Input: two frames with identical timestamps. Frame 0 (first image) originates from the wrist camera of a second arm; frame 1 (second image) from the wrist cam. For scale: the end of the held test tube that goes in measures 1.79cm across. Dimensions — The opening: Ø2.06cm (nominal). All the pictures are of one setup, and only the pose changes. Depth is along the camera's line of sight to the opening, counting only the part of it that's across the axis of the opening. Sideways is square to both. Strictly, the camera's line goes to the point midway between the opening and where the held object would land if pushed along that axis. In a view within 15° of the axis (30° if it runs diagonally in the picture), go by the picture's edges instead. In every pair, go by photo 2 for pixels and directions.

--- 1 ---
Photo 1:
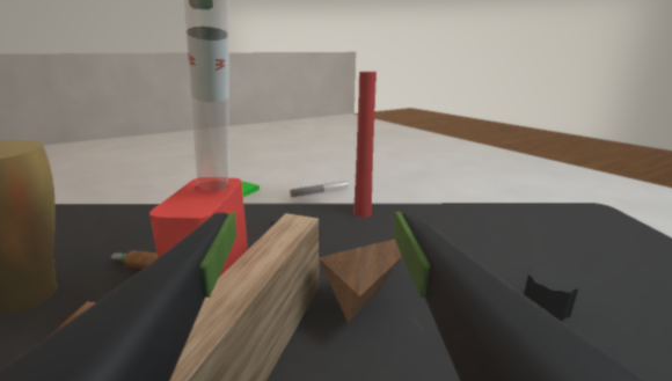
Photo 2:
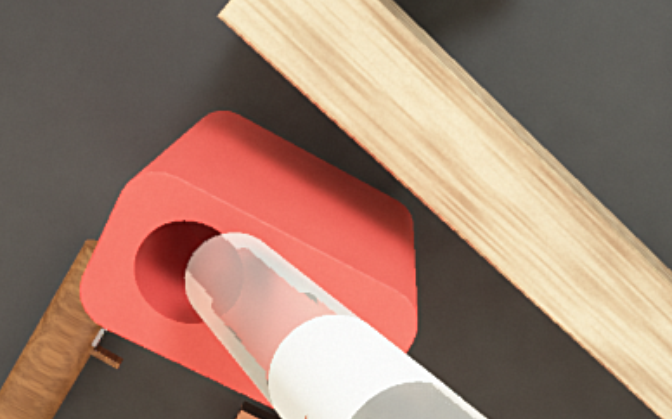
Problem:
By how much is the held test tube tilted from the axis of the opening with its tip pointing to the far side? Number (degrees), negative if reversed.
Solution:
13
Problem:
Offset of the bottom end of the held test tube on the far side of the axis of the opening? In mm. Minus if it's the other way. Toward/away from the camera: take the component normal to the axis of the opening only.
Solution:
-5
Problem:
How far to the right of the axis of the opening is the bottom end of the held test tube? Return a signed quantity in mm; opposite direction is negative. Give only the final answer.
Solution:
7
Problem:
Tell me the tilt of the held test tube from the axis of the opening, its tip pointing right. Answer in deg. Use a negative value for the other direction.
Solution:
-17
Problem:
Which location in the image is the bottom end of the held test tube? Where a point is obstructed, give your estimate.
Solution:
[232, 278]
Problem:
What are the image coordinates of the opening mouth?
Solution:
[189, 273]
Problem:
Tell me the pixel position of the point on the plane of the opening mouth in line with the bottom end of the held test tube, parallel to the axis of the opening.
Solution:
[235, 271]
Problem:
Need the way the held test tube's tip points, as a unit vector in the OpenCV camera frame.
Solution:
[-0.44, -0.30, 0.85]

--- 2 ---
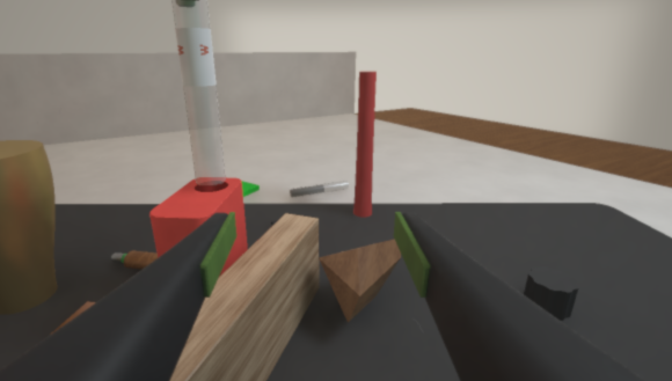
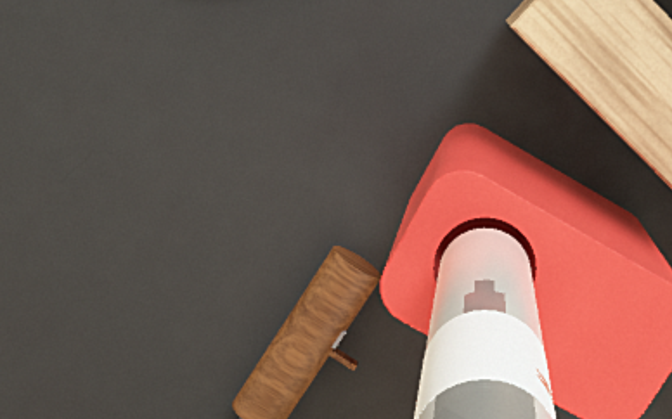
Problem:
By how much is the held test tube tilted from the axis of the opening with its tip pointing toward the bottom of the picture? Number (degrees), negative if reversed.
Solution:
0
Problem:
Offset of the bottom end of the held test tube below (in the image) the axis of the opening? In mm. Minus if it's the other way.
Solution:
0
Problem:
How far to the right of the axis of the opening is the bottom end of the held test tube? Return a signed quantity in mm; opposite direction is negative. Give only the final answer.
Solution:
0
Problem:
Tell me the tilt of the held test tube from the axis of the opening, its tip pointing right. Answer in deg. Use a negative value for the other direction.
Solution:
0
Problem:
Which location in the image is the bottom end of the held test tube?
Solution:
[484, 271]
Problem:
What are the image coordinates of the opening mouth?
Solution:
[484, 268]
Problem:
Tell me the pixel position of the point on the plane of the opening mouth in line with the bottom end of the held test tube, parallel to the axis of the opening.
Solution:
[484, 268]
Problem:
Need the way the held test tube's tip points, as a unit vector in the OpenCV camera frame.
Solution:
[0.00, -0.32, 0.95]
